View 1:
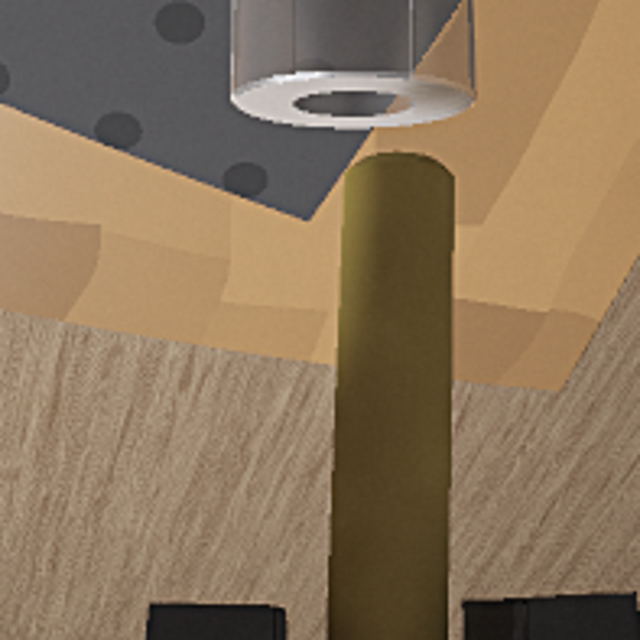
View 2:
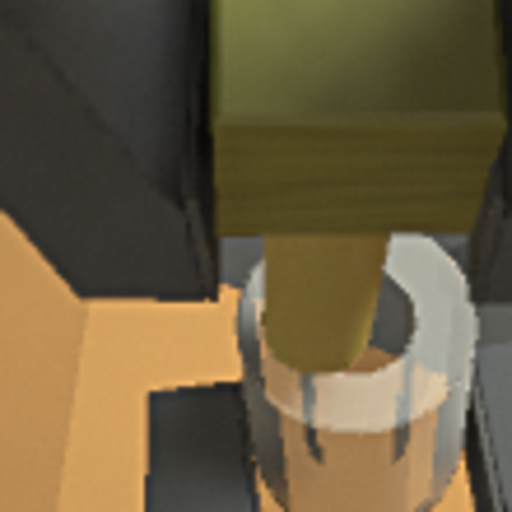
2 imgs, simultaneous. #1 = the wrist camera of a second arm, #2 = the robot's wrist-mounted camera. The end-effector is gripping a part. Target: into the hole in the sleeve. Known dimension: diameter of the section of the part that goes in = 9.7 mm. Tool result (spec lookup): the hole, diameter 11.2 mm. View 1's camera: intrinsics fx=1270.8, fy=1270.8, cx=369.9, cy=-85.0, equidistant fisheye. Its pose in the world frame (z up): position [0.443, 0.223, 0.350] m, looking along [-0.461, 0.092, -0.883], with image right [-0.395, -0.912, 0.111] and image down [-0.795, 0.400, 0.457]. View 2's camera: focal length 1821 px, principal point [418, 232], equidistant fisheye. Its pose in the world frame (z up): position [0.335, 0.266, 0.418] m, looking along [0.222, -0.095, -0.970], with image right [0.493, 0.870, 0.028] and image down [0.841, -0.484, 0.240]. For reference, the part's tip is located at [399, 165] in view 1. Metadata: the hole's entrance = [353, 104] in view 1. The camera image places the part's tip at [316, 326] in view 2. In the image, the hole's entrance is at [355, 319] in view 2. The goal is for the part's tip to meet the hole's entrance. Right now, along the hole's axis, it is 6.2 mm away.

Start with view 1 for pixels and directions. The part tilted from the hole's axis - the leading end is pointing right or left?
right
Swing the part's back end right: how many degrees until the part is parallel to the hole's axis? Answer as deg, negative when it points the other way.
+2
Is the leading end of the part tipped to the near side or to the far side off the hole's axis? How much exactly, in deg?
far side, 9 degrees
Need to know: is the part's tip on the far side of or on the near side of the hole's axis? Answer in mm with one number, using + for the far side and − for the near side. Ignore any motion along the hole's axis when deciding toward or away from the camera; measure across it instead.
-3
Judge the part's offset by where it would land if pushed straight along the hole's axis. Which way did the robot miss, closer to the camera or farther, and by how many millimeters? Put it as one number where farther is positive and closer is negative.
-3 mm
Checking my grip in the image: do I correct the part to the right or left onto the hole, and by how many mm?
Left, 4 mm
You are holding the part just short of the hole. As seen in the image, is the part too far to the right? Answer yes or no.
Yes
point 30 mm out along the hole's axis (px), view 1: [355, 436]
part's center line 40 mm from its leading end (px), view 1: [386, 629]
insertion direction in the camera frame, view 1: [-0.01, -0.93, 0.36]
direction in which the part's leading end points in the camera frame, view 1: [0.03, -0.87, 0.49]
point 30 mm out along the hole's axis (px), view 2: [353, 154]
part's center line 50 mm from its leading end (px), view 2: [344, 95]
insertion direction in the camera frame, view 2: [-0.03, 0.47, 0.88]
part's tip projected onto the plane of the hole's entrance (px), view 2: [317, 355]
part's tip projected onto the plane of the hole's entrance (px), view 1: [398, 97]
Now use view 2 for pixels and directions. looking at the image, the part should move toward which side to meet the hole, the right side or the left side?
the right side
